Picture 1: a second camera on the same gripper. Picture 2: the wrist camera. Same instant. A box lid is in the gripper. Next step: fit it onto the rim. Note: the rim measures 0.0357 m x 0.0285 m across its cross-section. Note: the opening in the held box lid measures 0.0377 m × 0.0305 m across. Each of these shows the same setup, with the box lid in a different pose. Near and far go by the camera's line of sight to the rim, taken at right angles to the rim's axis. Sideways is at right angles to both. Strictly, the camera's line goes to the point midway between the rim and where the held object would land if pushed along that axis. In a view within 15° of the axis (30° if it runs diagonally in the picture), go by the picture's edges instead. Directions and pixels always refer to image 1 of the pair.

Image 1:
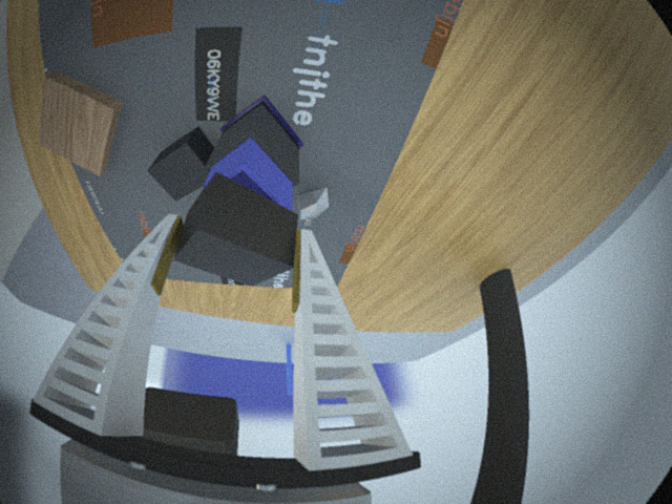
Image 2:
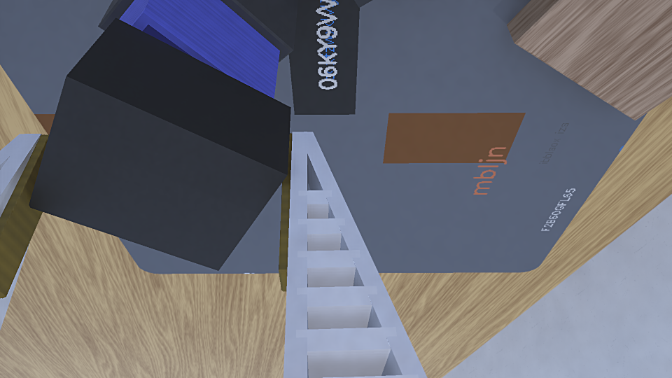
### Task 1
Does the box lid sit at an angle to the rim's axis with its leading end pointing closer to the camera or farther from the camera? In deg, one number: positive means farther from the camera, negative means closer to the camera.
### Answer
-11
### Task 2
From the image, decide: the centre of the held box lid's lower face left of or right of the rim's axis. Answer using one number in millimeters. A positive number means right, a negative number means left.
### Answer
-2
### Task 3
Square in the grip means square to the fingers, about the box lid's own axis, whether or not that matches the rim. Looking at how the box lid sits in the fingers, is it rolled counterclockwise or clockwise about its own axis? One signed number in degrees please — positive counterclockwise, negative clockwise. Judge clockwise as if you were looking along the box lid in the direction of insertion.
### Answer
-31
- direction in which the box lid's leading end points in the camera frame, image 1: [0.00, -0.89, 0.46]

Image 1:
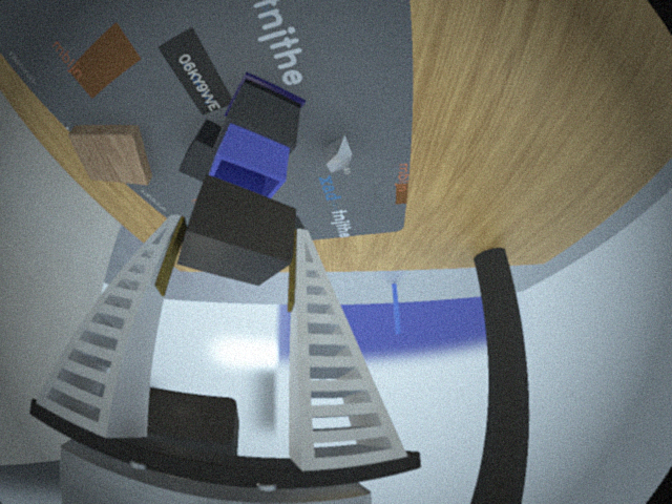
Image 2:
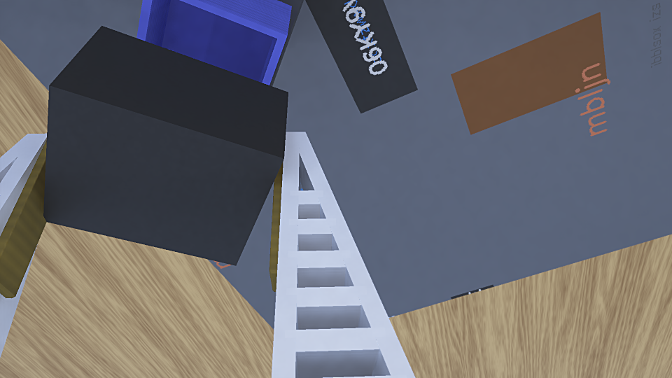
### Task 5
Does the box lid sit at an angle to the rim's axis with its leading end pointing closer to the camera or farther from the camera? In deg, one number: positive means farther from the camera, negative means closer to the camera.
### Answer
+2
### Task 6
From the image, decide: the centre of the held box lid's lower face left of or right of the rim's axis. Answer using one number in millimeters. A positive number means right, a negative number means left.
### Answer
+1
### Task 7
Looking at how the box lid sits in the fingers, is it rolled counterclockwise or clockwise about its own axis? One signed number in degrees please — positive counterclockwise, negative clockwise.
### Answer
-22
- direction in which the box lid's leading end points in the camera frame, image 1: [0.00, -0.89, 0.46]

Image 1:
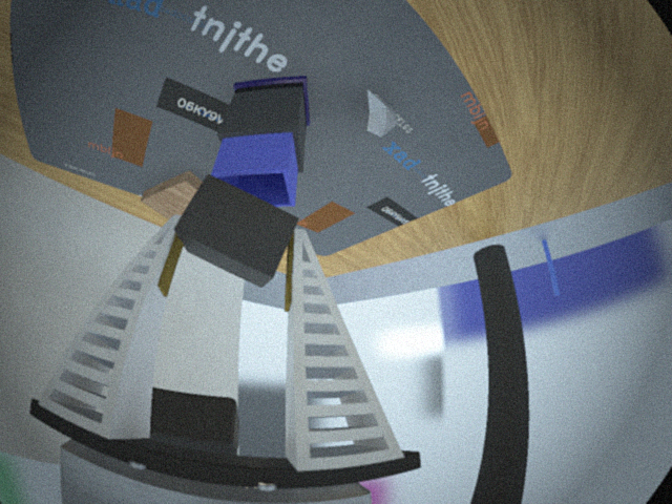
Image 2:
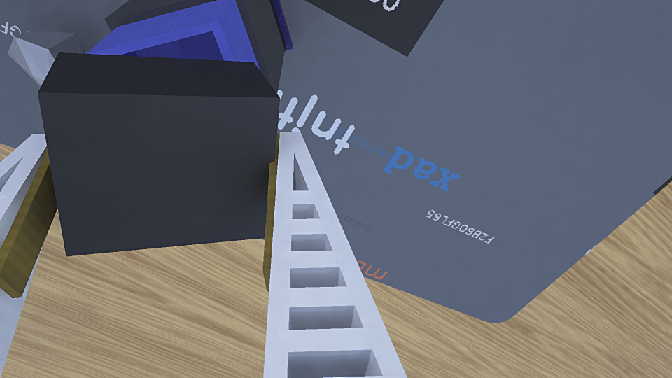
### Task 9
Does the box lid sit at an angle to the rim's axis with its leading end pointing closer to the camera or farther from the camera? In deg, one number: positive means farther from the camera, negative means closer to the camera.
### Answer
-7
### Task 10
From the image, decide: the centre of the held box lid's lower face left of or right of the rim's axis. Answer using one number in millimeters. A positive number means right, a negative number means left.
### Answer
-1
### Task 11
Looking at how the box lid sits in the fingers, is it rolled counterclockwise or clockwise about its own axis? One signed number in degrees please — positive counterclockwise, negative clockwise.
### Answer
-8
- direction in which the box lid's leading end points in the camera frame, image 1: [0.33, -0.87, 0.36]
